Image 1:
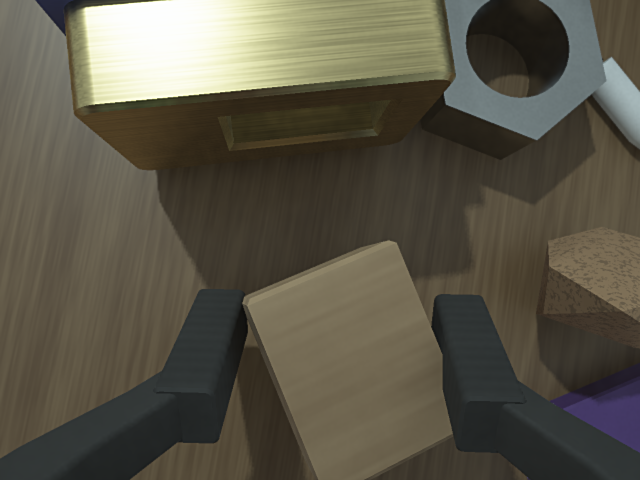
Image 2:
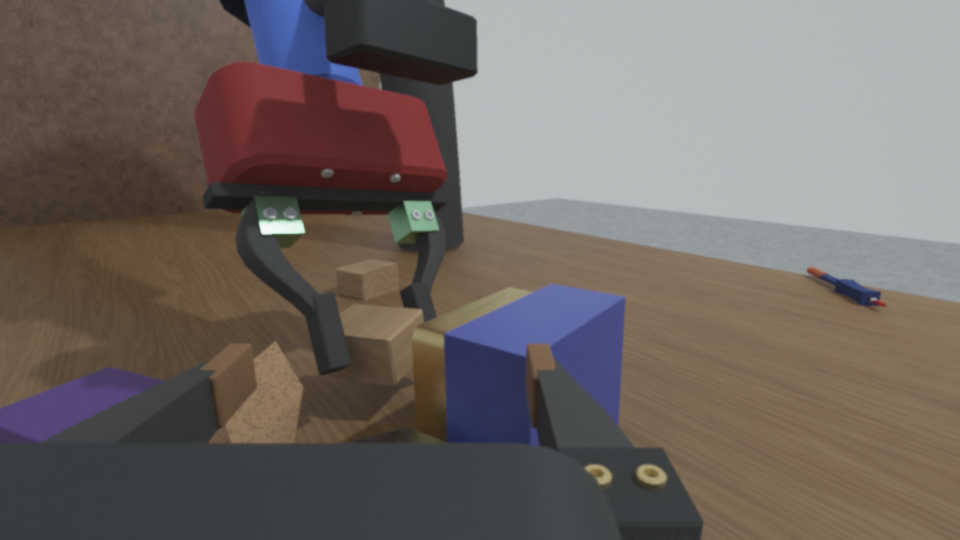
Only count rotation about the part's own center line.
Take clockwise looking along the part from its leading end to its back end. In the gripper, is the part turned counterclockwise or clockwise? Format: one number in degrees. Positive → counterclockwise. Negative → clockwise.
15
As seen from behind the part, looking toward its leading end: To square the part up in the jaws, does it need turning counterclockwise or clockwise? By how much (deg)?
counterclockwise, 15 degrees
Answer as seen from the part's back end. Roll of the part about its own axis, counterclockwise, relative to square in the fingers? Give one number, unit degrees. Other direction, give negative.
-15
